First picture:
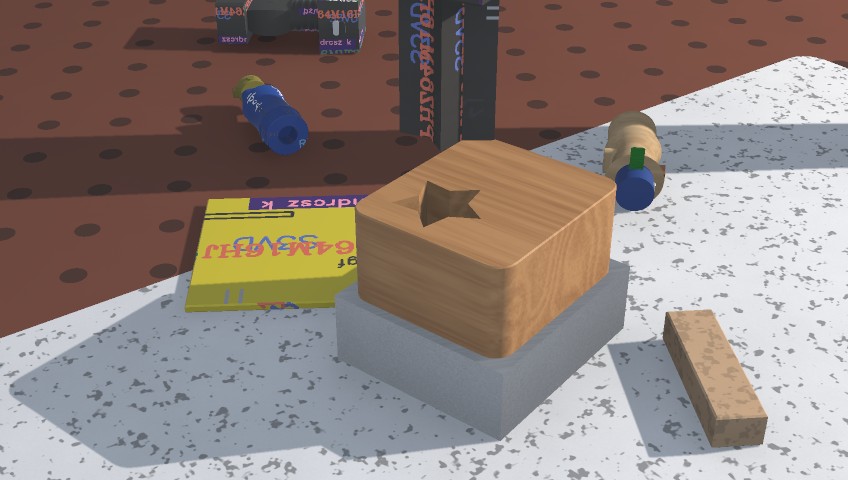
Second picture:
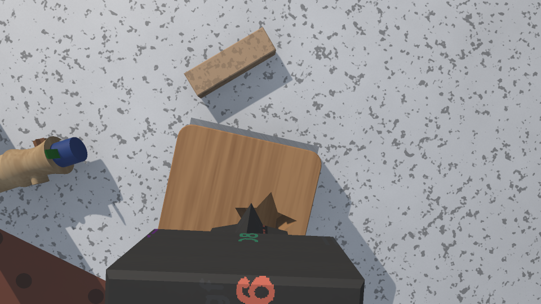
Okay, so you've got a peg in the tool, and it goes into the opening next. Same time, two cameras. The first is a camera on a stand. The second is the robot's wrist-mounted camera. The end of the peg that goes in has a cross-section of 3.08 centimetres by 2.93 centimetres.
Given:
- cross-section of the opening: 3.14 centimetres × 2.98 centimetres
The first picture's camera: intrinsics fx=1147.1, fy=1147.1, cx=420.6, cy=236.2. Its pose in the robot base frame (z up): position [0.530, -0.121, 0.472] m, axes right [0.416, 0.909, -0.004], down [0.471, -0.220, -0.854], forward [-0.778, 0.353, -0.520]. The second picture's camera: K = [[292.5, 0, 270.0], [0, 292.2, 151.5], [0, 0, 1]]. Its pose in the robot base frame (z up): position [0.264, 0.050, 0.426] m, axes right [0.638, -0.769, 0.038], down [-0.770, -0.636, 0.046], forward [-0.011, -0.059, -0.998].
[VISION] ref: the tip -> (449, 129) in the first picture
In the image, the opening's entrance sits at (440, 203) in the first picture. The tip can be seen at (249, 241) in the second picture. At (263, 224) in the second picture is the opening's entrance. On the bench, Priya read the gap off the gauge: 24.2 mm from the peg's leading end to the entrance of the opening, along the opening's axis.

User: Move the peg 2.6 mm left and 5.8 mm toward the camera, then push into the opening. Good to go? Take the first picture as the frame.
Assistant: Not yet. Roll the peg 10° clockwise, as seen from its tail end. Then make that move, and guide it straight in.
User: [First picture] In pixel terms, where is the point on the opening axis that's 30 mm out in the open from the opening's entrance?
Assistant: (441, 121)
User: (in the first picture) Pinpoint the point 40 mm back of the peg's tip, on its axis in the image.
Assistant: (450, 11)
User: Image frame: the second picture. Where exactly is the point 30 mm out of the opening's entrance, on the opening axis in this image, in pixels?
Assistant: (265, 246)
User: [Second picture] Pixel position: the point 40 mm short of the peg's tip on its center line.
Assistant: (243, 292)
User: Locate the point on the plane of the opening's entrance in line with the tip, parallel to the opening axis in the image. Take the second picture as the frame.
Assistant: (250, 224)
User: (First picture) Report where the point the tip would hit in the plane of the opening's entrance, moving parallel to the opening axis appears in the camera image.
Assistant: (448, 194)
